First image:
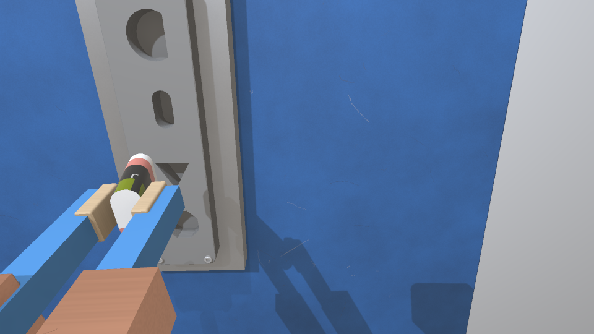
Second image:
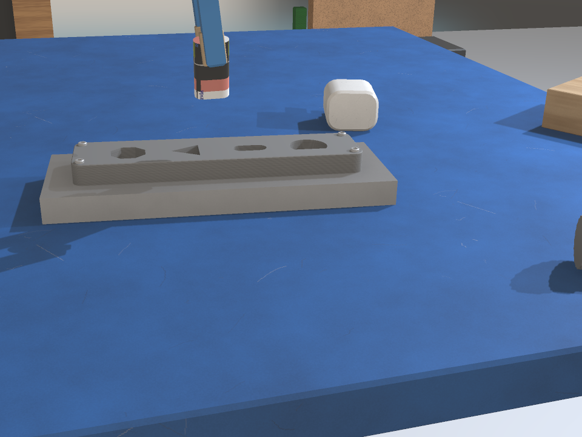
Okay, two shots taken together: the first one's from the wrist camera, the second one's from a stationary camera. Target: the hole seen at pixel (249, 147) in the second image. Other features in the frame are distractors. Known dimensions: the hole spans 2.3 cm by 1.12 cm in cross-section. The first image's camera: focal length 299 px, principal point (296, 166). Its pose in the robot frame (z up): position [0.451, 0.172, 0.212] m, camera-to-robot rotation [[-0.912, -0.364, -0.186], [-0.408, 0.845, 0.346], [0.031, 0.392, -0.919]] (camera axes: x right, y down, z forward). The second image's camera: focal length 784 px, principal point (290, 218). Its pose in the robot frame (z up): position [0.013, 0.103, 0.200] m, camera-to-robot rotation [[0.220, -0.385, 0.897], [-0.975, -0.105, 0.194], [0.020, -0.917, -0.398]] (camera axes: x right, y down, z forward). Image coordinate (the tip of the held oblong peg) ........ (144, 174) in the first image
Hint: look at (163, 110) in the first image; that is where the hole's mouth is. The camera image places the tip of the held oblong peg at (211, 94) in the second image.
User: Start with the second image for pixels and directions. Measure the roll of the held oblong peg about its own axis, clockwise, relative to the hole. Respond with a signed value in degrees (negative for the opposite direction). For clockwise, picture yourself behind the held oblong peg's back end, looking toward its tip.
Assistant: -3
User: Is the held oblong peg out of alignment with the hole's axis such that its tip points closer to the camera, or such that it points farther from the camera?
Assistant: farther
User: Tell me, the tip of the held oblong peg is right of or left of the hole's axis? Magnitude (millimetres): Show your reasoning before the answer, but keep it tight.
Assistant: Tip at (211, 94), hole at (249, 147)
Gap along the axis ≈ 37.6 mm
Pushed straight in, it lands at (212, 149)
Its miss has a component of 36.8 px left
Scale that way ≈ 1.48 px/mm
Offset = 36.8 / 1.48 = 24.9 mm
Answer: left, 24.9 mm
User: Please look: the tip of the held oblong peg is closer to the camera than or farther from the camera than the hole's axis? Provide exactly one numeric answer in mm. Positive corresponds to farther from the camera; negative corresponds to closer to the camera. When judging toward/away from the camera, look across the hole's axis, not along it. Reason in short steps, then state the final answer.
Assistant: The second image: tip at (211, 94), hole at (249, 147)
The first image: tip at (144, 174), hole at (163, 110)
Let g be the gap along the axis, d the offset away from the second image's camera, and s the offset to the right in the second image
s ≈ -24.8 mm
In the second image it looks 34.5 mm out along the axis: 0.95 g + 0.32 d + 0.01 s = 34.5
In the first image it looks 26.3 mm out along the axis: 0.42 g + 0.74 d - 0.52 s = 26.3
Solving: g = 37.7 mm, d = -3.3 mm
Answer: -3.3
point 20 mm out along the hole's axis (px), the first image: (149, 118)
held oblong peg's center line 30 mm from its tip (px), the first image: (134, 203)
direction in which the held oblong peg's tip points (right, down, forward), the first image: [-0.30, -0.39, 0.87]
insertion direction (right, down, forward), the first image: [-0.03, -0.39, 0.92]
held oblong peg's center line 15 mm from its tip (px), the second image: (211, 74)
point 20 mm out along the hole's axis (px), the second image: (249, 119)
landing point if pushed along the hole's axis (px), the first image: (170, 149)
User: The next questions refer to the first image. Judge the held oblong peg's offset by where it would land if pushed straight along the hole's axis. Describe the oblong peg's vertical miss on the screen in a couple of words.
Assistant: Too far down
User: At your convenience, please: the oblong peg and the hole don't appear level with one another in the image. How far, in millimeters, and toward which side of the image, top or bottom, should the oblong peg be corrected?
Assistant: Toward the top, 25.0 mm
